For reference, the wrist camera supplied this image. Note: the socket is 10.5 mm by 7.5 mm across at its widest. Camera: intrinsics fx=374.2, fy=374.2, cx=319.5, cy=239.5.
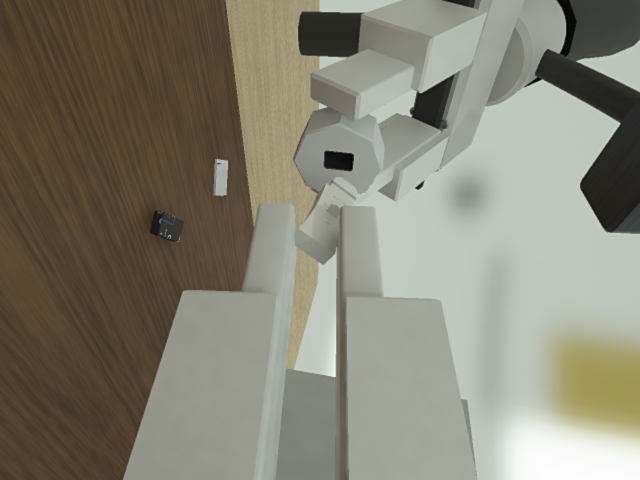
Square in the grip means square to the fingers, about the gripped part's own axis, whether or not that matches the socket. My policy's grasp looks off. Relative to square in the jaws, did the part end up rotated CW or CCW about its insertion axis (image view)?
CW
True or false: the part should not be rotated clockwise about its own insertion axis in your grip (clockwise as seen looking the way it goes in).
True
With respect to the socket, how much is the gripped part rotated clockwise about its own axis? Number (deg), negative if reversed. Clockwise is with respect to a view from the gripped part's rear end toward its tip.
29
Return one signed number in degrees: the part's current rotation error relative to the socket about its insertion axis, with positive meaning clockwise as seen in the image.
29
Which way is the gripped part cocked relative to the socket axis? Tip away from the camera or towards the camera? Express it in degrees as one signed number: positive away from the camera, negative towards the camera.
2
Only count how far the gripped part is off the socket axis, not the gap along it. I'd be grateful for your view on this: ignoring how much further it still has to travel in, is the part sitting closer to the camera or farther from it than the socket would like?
farther
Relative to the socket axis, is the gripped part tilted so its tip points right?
yes
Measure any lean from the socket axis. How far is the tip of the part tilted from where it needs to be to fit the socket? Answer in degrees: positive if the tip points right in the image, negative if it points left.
+11°
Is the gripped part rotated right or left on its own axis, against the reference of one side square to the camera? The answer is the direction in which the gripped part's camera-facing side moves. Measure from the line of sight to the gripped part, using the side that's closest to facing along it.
right
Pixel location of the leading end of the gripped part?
(344, 186)
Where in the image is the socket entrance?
(338, 161)
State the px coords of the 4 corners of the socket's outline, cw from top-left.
(325, 151), (353, 154), (351, 170), (324, 167)
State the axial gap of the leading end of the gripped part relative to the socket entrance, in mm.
12.3 mm
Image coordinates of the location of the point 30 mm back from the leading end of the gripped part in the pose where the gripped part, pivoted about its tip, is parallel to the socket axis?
(332, 249)
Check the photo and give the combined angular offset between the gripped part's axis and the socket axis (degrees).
11°
